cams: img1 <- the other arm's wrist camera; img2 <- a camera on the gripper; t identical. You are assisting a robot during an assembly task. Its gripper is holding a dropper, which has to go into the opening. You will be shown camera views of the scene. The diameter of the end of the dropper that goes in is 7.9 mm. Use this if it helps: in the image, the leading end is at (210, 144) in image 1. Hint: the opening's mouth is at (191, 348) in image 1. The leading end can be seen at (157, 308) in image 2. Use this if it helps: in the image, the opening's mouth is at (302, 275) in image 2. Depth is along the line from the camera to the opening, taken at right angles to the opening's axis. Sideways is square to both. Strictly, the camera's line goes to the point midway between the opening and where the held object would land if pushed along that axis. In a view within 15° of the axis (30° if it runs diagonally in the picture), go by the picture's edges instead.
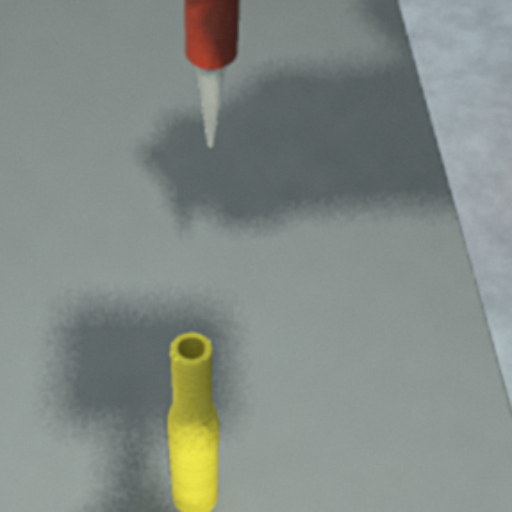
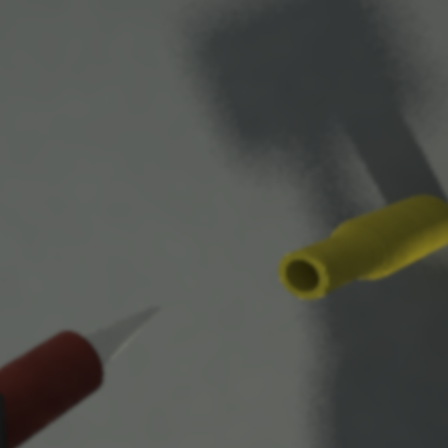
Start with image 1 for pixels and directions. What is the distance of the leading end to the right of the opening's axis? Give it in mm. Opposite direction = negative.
+6
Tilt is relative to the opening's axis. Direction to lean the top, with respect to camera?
Away from the camera.
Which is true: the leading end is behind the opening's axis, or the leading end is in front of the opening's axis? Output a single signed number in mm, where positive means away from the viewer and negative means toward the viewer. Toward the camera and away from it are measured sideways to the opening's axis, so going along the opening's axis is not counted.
+7
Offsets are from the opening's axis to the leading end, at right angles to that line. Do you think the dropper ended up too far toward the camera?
No
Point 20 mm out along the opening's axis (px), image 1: (190, 308)
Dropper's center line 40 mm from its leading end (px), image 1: (211, 12)
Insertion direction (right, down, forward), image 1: [0.01, 0.56, 0.83]
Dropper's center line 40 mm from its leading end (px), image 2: (43, 383)
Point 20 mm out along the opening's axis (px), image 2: (268, 290)
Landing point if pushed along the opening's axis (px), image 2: (313, 247)
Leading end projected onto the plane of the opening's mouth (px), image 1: (209, 331)
